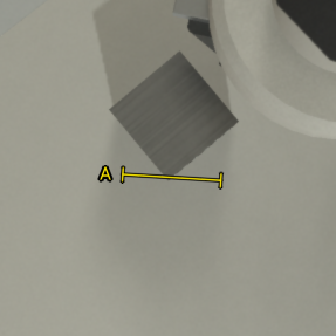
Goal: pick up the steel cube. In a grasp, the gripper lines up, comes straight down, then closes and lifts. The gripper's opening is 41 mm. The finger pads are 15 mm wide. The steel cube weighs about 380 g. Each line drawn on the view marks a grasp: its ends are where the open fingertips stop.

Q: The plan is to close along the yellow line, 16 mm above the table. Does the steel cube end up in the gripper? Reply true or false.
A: false
